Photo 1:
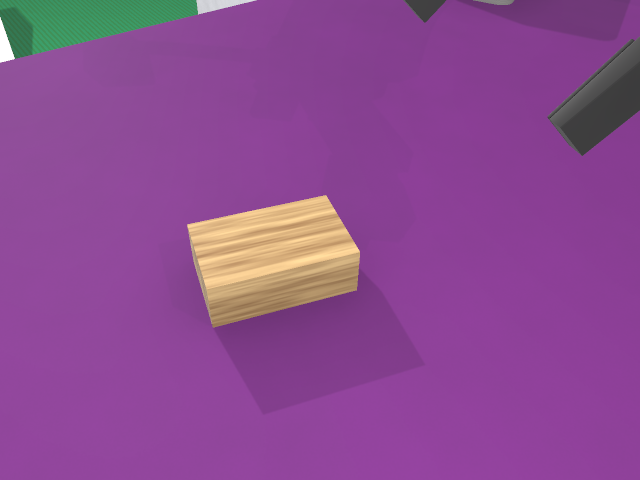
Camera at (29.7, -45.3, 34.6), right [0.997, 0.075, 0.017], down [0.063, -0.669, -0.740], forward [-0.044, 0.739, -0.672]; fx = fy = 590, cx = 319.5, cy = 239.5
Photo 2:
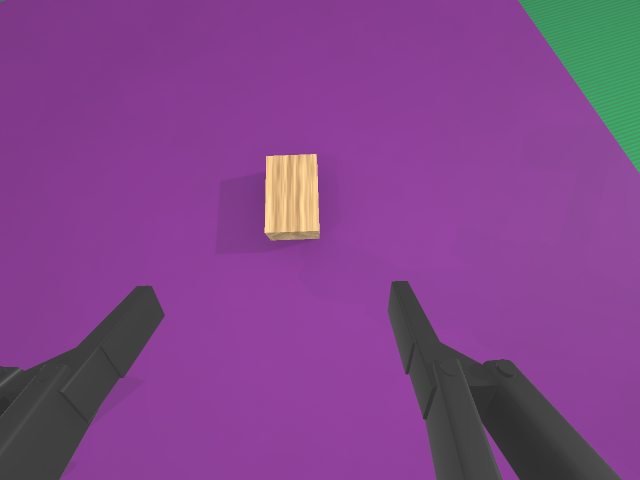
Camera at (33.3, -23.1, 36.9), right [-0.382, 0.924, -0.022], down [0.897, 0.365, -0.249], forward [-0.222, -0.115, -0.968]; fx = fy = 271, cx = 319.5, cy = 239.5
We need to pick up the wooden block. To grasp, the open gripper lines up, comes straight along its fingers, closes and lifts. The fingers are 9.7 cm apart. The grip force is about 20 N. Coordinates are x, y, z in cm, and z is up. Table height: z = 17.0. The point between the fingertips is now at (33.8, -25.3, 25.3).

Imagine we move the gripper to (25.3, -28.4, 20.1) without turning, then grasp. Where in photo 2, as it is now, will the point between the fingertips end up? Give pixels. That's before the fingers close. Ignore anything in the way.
(298, 168)

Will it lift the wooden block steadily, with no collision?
No

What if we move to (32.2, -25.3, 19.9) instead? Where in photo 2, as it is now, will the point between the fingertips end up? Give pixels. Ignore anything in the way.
(300, 277)

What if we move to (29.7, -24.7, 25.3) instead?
(323, 218)

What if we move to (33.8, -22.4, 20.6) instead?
(335, 322)

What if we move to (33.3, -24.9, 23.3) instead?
(293, 293)

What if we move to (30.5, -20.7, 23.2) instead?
(390, 274)

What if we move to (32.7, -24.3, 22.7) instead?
(309, 288)

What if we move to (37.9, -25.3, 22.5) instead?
(248, 381)

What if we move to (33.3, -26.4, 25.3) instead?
(254, 277)
